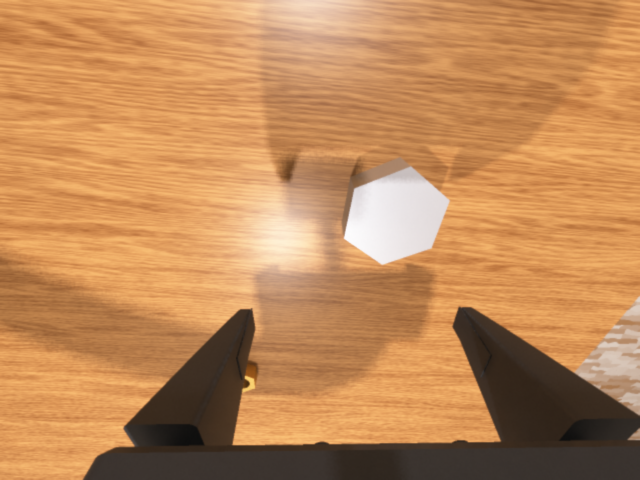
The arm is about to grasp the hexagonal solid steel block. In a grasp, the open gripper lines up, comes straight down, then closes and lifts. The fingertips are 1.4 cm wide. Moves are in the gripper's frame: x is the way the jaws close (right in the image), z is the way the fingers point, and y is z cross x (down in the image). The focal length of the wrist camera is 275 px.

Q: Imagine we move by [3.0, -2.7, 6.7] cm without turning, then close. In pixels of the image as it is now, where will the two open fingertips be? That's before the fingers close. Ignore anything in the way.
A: [315, 211] and [465, 210]

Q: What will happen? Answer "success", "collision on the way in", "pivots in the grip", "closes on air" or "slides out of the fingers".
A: success

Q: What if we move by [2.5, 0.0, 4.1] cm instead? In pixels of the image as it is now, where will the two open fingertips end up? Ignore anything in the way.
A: [308, 268] and [466, 267]

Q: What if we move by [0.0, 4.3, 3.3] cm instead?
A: [271, 328] and [417, 327]

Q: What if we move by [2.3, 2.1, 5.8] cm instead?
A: [306, 279] and [444, 278]

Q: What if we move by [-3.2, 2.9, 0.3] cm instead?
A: [202, 353] and [380, 351]

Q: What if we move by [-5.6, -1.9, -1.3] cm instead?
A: [103, 309] and [343, 307]

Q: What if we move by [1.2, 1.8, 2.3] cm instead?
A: [285, 311] and [450, 309]

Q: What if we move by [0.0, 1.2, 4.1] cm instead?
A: [269, 284] and [422, 283]

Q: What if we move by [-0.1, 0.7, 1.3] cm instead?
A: [258, 310] and [438, 308]
